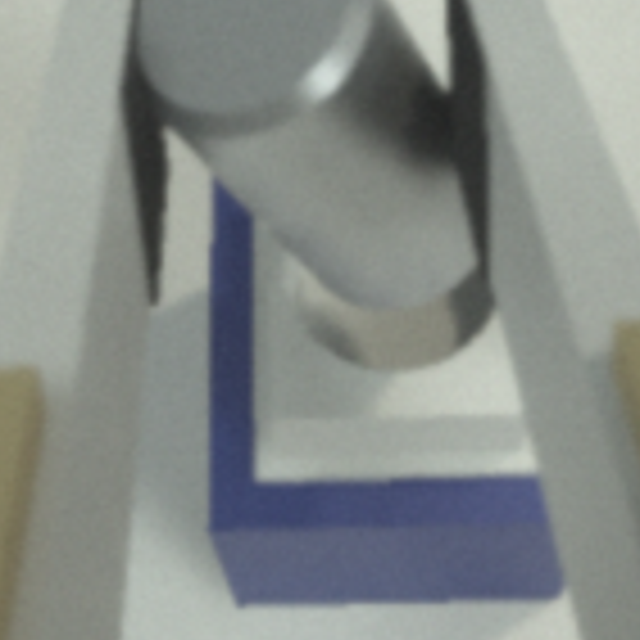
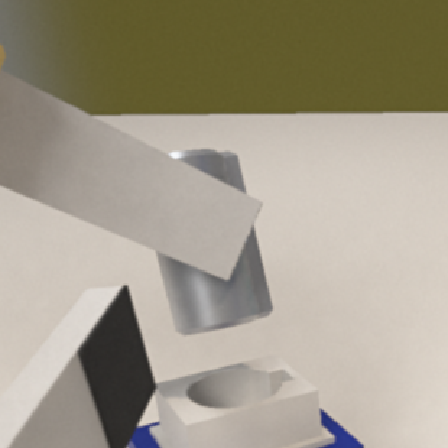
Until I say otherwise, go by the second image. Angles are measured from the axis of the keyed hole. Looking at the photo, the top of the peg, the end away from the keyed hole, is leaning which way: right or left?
left
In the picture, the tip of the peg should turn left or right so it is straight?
left
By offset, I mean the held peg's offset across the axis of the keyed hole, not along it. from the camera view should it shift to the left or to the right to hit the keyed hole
to the right
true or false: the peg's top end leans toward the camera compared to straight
false
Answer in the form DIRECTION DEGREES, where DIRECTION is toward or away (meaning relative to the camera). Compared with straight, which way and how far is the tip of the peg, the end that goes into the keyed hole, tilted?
toward 18
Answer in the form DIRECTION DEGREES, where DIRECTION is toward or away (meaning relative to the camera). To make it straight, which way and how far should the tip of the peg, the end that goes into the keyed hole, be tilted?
away 18
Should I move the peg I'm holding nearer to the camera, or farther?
I should move it farther.
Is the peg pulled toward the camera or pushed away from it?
pulled
